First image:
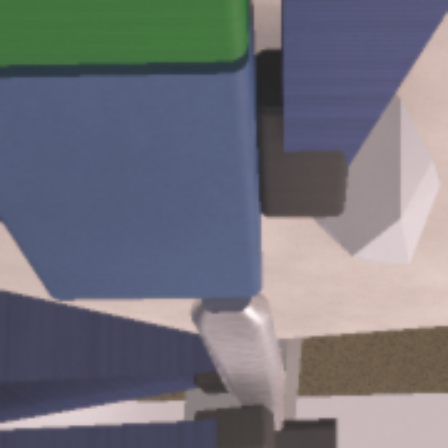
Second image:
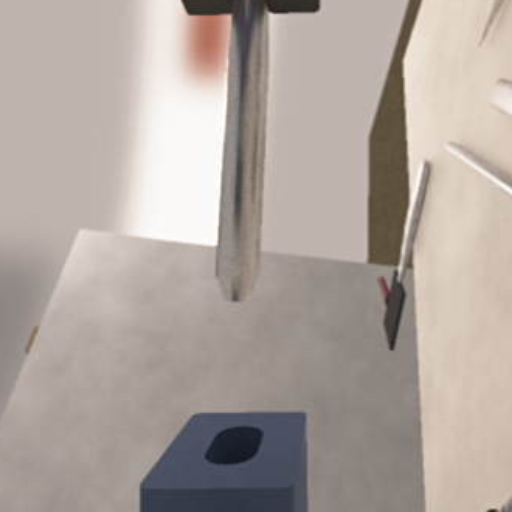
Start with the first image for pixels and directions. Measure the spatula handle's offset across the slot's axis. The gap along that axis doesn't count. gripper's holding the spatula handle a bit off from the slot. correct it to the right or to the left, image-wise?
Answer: to the left
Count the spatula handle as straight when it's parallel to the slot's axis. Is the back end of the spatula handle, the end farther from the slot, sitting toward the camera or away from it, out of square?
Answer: Away from it
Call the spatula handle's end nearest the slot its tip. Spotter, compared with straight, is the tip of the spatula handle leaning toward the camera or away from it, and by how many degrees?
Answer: Toward the camera, 2°
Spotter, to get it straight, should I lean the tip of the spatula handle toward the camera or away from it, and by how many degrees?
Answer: Away from the camera, 2°
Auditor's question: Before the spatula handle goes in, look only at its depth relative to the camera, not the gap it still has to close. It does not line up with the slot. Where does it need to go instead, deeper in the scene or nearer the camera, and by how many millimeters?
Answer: Deeper in the scene, 2 mm
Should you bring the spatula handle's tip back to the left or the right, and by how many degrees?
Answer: The right, 4°
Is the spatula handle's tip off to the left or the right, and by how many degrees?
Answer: The left, 4°
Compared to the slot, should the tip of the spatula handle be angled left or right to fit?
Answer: Right.
